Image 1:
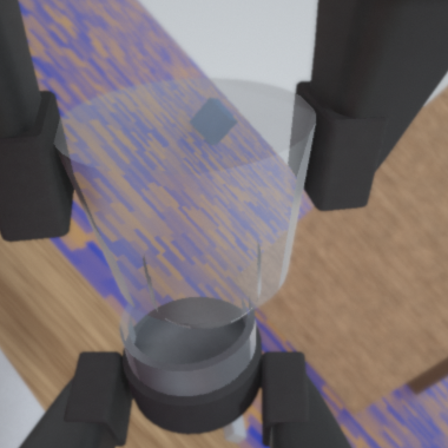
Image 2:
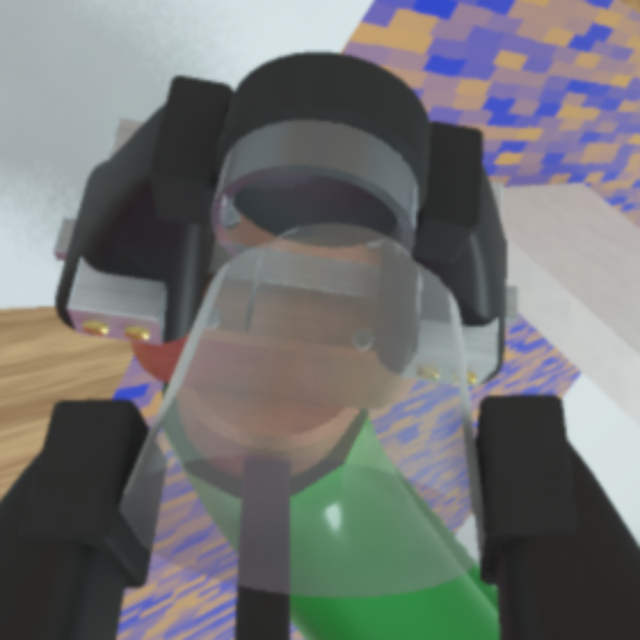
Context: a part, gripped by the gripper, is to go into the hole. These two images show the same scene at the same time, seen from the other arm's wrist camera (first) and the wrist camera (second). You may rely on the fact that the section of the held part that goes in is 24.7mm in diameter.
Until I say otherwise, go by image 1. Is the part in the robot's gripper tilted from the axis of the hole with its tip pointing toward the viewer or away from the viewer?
toward
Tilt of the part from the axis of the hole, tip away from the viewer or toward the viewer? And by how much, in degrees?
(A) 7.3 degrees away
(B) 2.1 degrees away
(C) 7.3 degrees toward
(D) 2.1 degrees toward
D
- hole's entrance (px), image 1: (188, 316)
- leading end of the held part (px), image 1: (206, 291)
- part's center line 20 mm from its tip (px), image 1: (197, 215)
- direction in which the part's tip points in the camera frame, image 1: [0.03, 0.78, 0.62]
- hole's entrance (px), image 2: (313, 232)
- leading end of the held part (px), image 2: (340, 273)
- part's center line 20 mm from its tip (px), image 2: (324, 391)
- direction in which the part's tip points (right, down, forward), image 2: [0.05, -0.75, 0.66]
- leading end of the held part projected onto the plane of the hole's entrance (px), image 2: (345, 235)
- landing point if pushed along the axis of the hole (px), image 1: (209, 313)
